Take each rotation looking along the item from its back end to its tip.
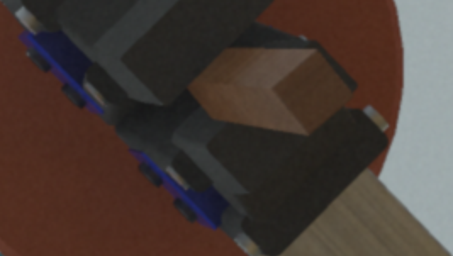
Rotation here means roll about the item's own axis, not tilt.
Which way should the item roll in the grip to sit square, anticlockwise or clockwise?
Clockwise

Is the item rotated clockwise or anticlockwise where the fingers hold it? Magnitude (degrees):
Anticlockwise, 5°
